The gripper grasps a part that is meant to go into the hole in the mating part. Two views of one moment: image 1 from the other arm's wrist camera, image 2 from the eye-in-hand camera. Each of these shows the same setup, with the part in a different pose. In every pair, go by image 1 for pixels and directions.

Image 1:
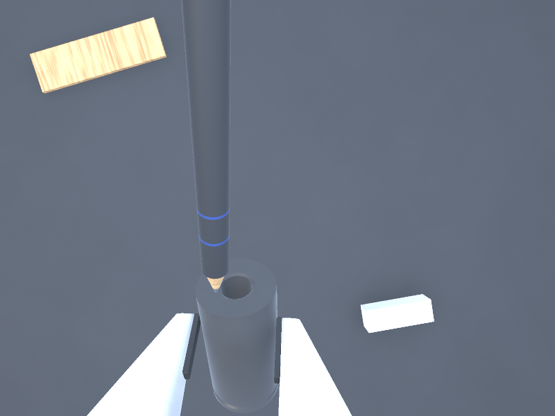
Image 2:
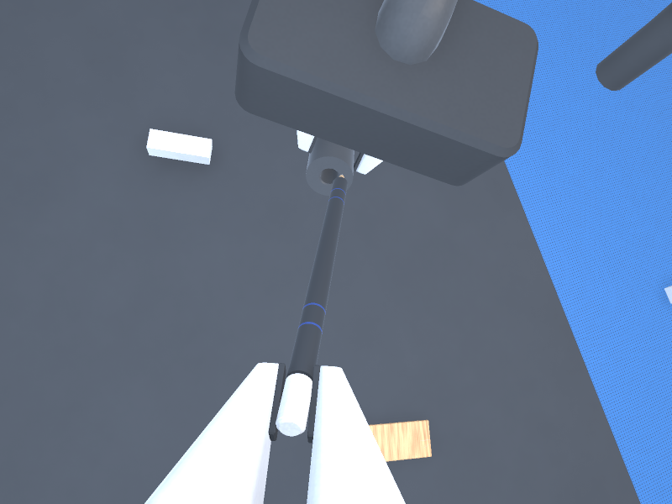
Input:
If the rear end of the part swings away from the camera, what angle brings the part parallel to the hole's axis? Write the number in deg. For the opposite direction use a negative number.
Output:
11
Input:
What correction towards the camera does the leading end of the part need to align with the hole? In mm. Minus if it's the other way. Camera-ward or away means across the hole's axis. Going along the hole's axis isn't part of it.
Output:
-5.4
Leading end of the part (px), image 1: [216, 291]

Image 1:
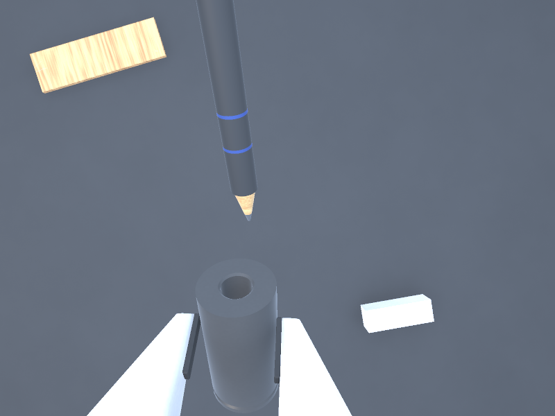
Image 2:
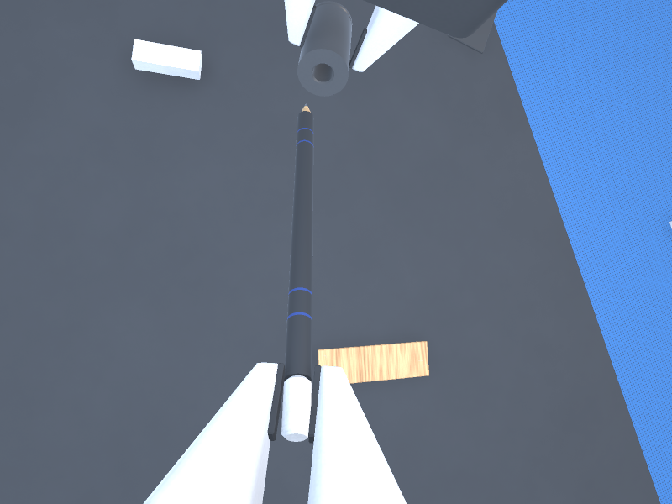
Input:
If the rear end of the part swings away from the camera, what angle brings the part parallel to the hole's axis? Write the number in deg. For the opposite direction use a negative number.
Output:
4
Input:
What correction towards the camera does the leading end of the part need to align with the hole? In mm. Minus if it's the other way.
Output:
4.8
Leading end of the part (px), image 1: [249, 220]

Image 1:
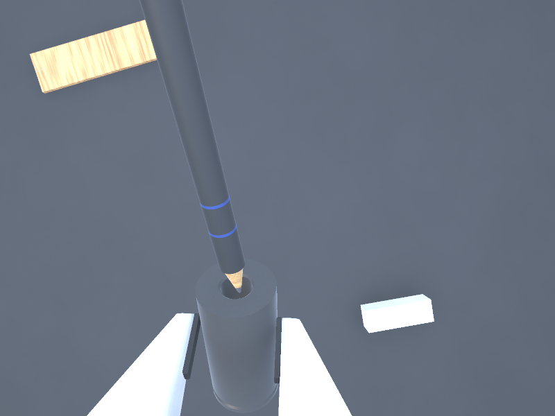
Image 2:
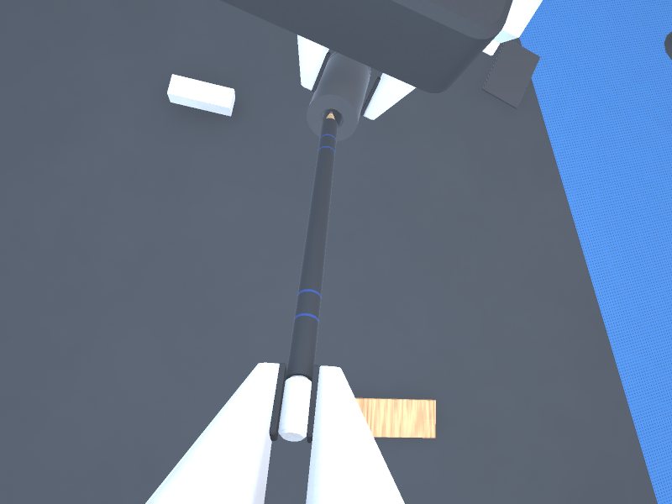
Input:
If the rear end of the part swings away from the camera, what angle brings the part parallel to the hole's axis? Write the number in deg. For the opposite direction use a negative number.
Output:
1
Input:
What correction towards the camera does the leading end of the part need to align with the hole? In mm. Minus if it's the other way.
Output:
-4.2
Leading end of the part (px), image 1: [239, 291]

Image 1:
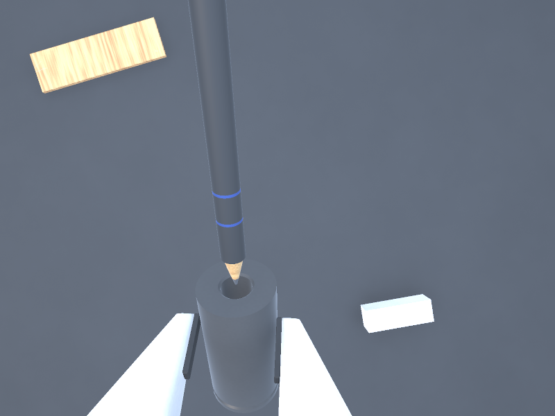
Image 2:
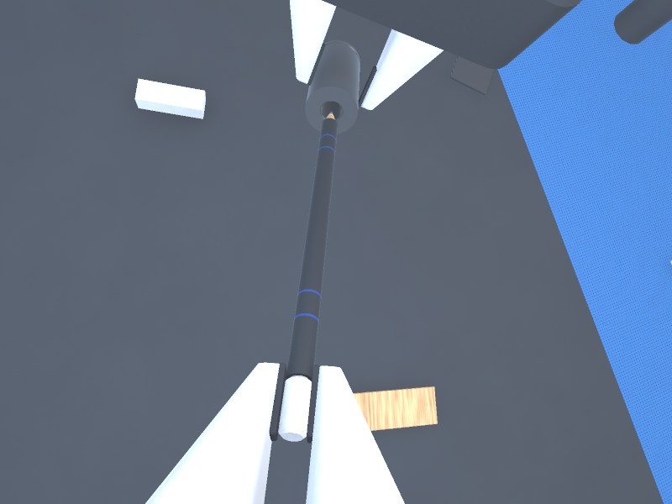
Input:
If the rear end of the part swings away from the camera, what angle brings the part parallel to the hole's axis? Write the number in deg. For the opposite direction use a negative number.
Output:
0
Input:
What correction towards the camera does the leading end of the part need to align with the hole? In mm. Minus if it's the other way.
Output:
0.0
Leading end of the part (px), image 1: [236, 283]
